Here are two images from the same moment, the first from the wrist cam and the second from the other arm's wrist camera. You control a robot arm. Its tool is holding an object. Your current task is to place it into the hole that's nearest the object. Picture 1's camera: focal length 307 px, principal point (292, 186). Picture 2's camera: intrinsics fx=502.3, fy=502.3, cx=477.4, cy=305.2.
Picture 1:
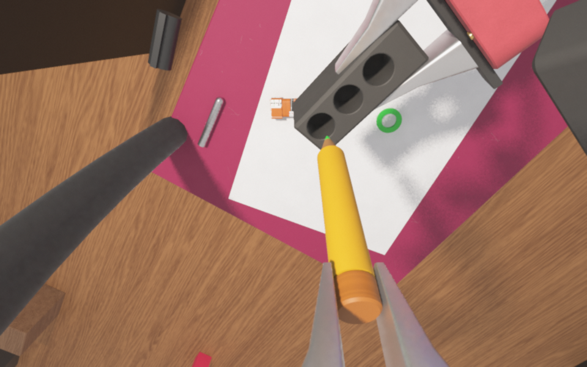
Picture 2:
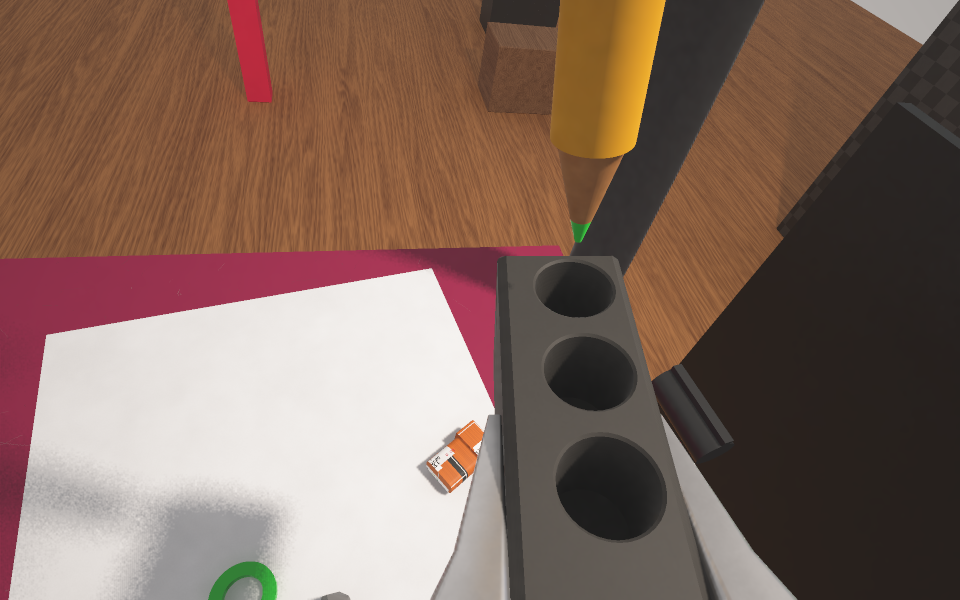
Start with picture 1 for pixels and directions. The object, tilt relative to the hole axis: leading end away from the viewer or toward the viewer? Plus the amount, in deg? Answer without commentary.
Toward, 3 deg
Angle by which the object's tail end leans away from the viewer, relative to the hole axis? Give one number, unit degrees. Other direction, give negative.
3
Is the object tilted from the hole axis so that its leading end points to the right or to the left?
Right
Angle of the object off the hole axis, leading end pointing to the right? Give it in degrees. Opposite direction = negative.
2
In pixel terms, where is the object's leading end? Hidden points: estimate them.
(327, 137)
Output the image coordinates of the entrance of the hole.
(321, 126)
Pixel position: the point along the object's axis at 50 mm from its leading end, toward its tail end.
(335, 182)
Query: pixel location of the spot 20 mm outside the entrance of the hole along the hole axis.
(323, 139)
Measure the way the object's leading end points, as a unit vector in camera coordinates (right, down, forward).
[0.00, -0.61, 0.79]
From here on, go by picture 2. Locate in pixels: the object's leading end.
(578, 240)
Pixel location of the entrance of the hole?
(574, 286)
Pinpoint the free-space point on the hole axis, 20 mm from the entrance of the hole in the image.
(586, 226)
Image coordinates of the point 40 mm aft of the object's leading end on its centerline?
(603, 59)
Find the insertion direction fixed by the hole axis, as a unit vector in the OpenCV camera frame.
[0.00, 0.67, 0.74]
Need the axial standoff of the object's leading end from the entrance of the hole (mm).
17.3 mm
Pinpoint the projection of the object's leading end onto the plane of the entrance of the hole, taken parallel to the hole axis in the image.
(568, 291)
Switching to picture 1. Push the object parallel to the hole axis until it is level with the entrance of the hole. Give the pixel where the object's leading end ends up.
(324, 126)
